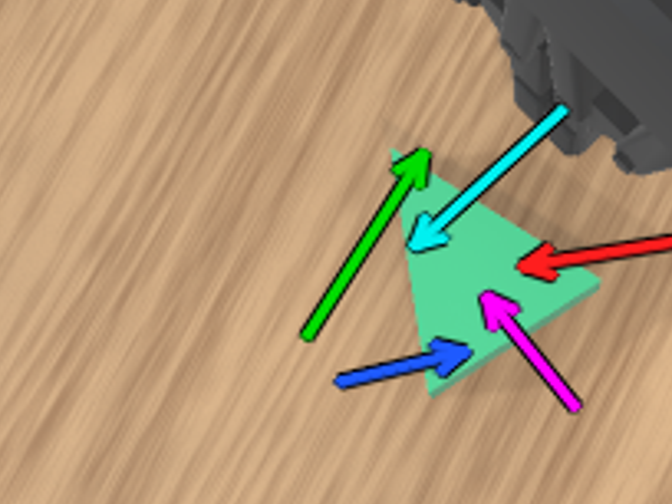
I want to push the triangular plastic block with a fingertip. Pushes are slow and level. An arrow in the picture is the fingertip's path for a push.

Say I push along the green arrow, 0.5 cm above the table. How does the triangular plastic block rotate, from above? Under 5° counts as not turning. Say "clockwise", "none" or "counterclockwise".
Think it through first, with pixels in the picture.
The push goes from (307, 335) to (422, 155).
In the picture, it goes mostly up.
The center of mass is at (474, 277).
The push's line passes left of the center of mass.
Pushing up, left of the center of mass, turns it clockwise.
Answer: clockwise
